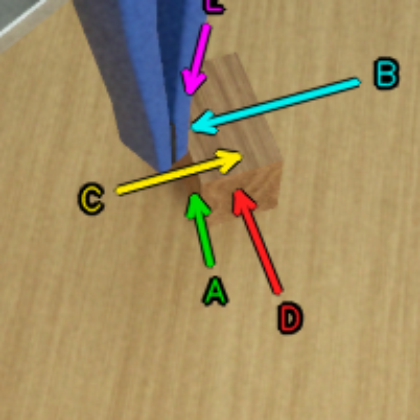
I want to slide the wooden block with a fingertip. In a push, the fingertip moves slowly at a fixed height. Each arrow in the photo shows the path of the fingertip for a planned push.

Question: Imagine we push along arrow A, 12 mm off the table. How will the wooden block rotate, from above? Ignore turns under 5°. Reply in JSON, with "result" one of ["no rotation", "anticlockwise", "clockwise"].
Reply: {"result": "clockwise"}
